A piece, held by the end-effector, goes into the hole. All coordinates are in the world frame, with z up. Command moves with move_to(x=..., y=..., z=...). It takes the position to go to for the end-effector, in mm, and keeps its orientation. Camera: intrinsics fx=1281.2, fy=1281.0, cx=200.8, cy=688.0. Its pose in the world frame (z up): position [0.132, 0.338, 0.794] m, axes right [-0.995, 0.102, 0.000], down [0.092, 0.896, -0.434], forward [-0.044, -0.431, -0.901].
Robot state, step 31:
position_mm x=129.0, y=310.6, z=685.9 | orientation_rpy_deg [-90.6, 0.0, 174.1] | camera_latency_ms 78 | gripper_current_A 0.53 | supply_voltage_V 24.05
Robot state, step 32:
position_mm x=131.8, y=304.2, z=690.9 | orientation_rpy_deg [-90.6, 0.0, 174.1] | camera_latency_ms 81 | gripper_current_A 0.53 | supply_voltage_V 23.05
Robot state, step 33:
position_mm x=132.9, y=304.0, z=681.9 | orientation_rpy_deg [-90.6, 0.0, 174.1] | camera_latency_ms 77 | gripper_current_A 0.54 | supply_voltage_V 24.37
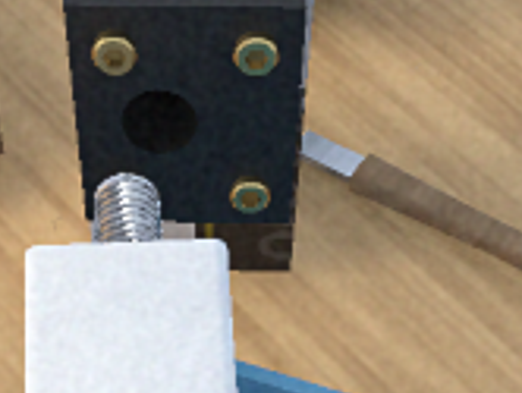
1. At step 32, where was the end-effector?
x=131.8, y=304.2, z=690.9

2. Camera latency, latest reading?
77 ms

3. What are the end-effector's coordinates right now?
x=132.9, y=304.0, z=681.9
